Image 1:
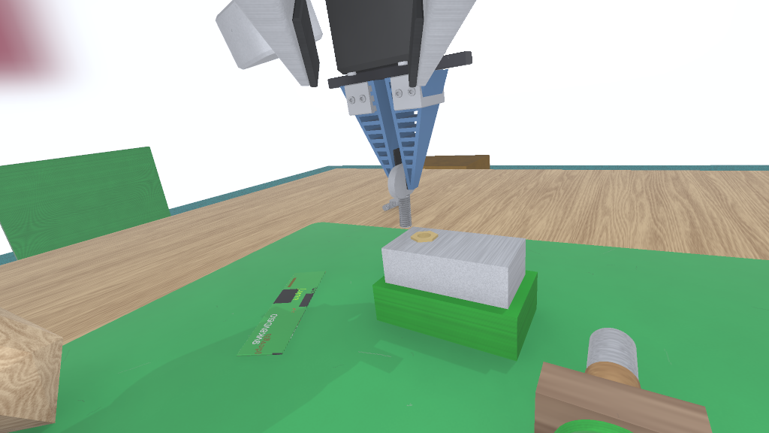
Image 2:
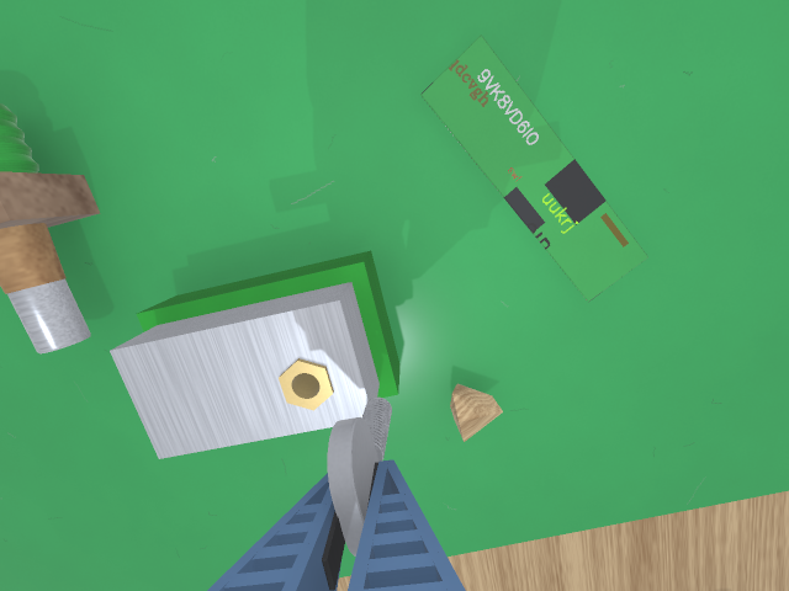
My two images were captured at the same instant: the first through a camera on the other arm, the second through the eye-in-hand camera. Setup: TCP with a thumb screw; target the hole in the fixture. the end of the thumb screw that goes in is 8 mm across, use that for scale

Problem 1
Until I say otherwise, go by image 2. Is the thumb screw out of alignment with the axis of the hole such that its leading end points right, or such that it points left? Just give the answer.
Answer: Right
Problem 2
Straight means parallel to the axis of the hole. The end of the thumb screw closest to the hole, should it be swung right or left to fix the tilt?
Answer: It should be swung left.
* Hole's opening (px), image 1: [424, 235]
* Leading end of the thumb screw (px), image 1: [405, 225]
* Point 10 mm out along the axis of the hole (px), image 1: [423, 219]
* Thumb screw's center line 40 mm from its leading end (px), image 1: [401, 164]
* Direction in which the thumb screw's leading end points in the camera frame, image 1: [0.08, 0.94, 0.34]
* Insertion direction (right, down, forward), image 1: [0.11, 0.95, 0.29]
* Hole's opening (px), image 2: [305, 386]
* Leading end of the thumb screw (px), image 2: [378, 408]
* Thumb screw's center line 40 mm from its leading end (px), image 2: [351, 520]
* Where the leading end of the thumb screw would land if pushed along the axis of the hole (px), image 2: [378, 408]
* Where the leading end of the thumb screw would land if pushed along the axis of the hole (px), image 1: [405, 226]
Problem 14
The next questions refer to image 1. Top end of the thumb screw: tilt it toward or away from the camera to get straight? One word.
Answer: away
